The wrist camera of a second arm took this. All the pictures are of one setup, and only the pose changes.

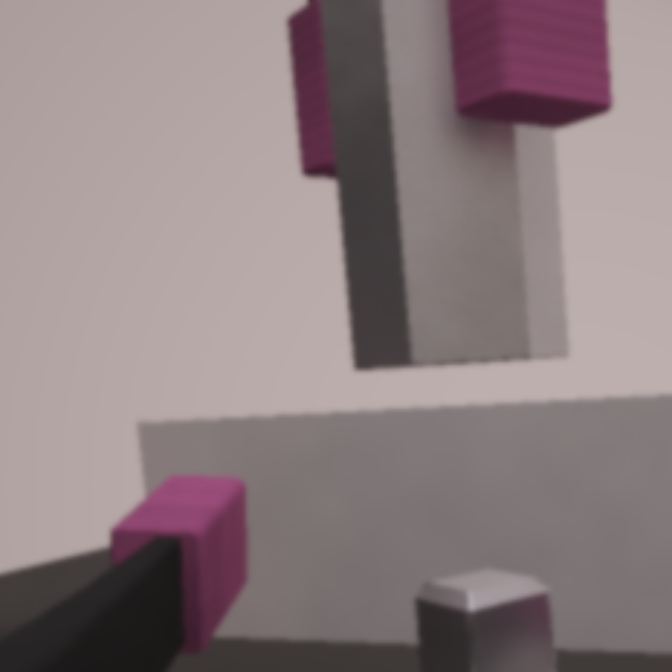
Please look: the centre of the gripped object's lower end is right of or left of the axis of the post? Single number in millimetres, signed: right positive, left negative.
0
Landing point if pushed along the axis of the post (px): [480, 579]

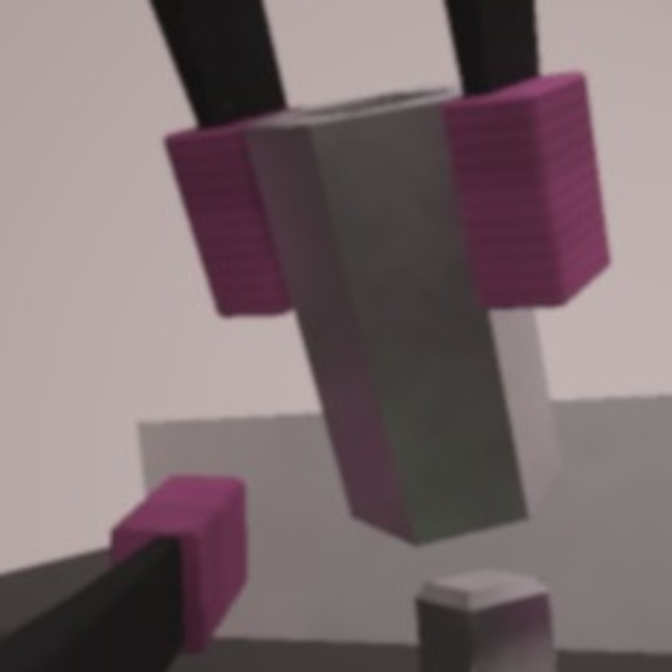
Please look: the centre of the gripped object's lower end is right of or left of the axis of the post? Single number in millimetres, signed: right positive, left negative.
-2
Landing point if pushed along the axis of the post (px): [466, 583]

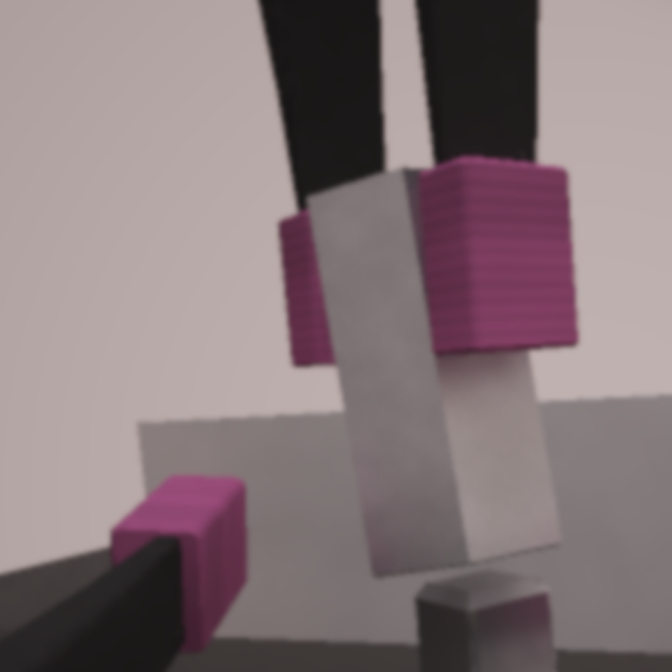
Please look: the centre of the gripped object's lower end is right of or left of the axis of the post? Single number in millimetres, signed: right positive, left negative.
-1
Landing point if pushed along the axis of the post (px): [469, 579]

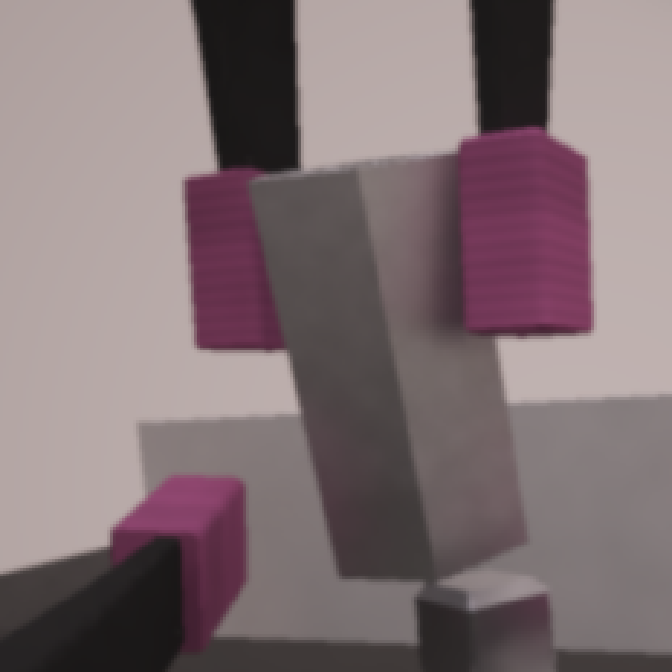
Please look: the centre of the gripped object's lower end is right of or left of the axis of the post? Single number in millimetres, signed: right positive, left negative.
-6
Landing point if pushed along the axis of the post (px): [436, 581]

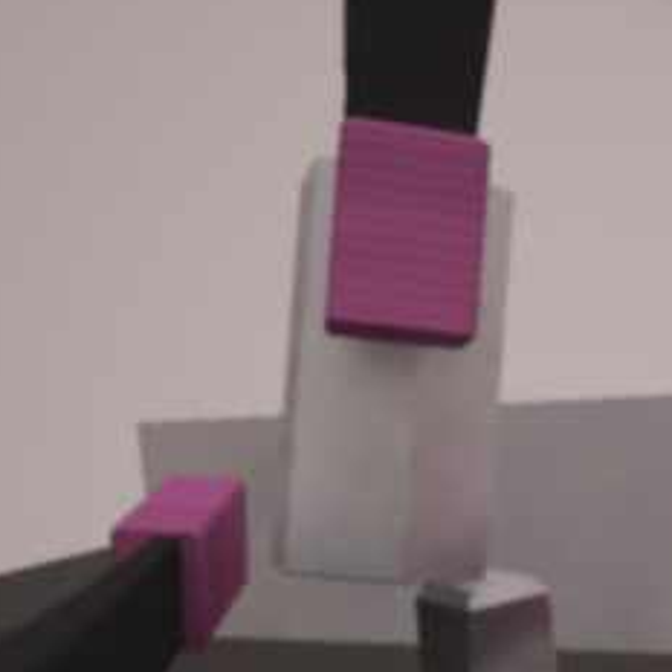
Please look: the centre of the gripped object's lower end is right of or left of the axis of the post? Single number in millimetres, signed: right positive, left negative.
-12
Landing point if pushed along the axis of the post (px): [378, 597]

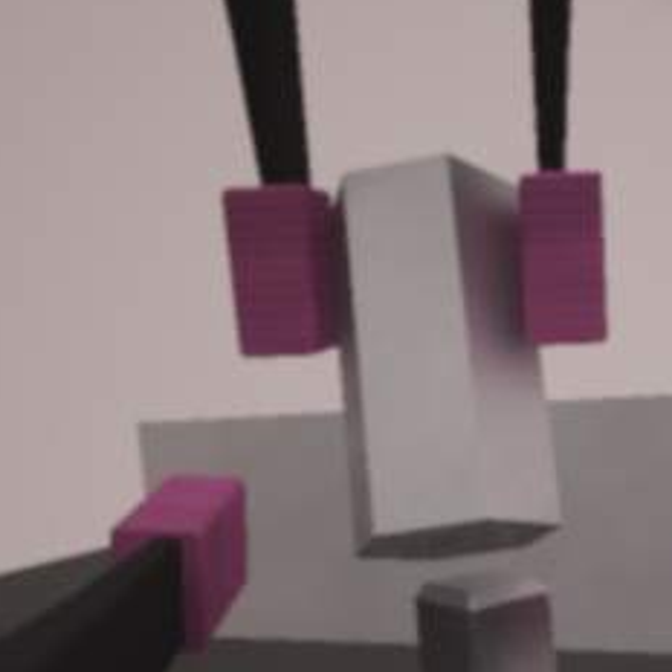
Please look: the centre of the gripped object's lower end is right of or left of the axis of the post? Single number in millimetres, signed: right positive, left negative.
-2
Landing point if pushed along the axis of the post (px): [460, 583]

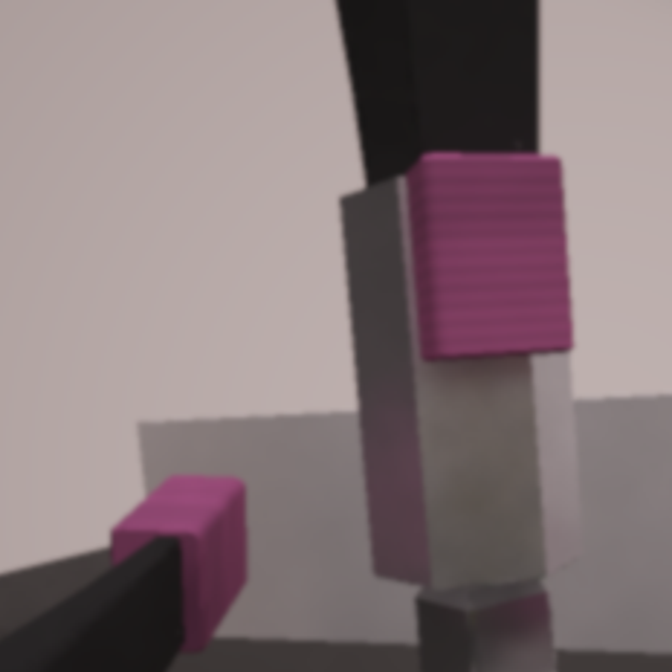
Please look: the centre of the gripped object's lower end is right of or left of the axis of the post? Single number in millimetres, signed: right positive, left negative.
0
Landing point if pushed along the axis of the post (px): [481, 579]
